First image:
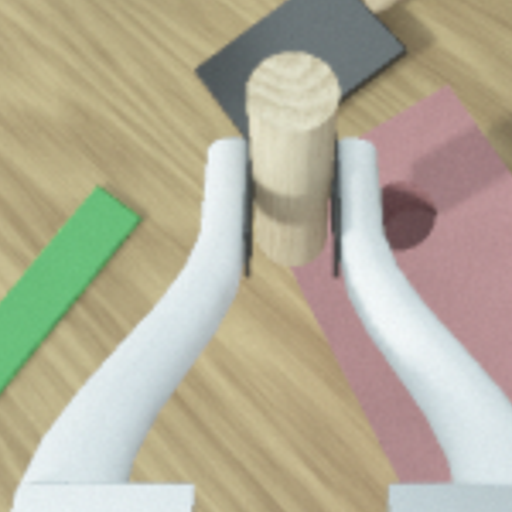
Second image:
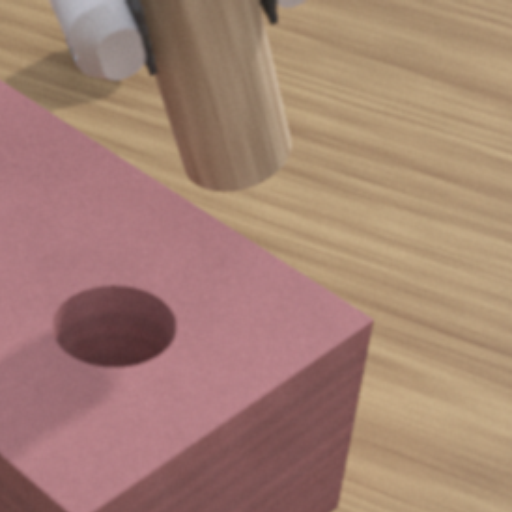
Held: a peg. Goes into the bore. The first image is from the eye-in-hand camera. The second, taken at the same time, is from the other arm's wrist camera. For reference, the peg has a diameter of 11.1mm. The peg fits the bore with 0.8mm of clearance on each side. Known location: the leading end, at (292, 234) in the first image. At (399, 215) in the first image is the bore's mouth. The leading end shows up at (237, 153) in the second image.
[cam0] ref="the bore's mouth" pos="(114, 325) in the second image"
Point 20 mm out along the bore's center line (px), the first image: (372, 167)
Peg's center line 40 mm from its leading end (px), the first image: (292, 110)
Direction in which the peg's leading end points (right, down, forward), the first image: [-0.01, 0.48, 0.88]
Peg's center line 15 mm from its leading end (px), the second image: (202, 28)
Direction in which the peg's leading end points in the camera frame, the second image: [0.23, 0.58, 0.78]
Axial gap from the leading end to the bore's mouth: 14 mm
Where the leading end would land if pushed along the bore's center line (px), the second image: (228, 260)
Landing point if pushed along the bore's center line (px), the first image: (315, 262)
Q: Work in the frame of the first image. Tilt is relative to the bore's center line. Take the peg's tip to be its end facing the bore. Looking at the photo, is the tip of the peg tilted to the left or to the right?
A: To the left.
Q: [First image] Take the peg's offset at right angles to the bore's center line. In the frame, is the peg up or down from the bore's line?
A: It's down from the line in the frame.
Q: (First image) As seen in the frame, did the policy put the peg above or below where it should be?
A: Below
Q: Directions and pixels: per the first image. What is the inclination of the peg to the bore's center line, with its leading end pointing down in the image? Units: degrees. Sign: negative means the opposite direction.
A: 1
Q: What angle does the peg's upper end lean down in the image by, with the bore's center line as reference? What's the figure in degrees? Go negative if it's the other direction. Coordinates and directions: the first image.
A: -1
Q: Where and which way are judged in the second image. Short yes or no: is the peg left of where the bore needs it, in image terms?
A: No
